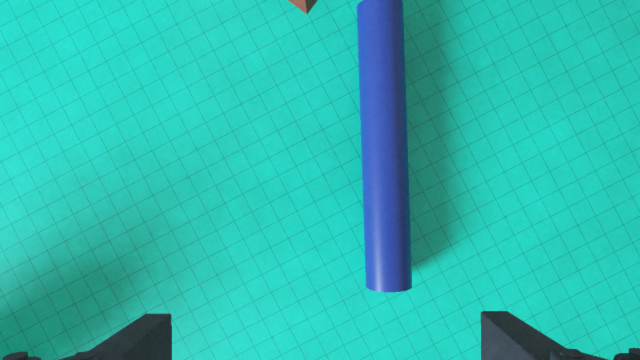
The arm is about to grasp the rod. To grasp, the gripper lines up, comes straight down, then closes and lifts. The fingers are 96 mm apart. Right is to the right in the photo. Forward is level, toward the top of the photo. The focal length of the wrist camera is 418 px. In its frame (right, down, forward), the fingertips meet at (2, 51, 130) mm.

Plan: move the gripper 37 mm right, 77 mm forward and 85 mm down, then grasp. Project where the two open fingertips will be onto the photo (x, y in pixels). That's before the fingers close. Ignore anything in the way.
(303, 129) and (491, 127)

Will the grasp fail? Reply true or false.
true

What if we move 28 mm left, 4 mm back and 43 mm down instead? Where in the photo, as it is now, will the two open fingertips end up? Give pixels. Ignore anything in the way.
(142, 314) and (374, 312)

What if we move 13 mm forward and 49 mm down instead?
(212, 269) and (437, 267)
